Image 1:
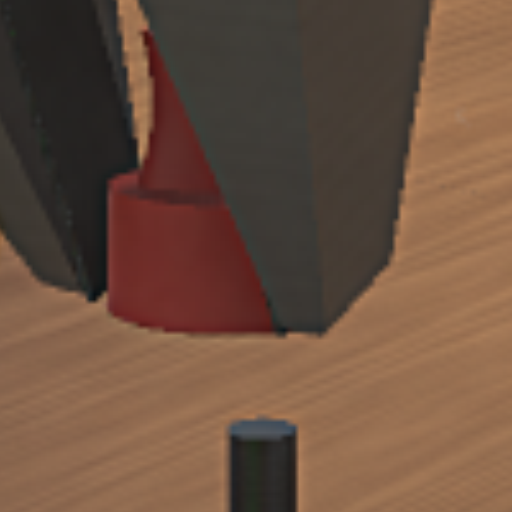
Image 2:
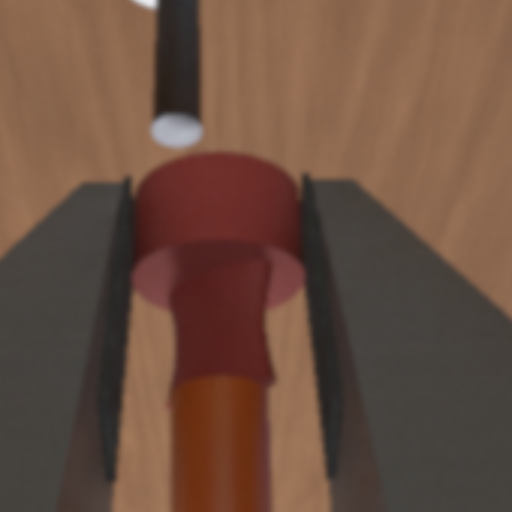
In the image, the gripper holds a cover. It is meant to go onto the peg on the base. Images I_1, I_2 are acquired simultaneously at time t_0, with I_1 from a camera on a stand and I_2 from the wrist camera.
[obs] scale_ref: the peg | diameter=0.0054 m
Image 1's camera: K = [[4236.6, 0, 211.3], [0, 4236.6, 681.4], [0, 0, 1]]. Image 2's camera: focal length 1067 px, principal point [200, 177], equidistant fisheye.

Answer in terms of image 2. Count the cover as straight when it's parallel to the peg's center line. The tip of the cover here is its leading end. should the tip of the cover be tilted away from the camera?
yes

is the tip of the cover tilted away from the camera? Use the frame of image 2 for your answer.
no

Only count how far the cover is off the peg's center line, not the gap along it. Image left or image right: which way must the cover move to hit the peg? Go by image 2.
Image left
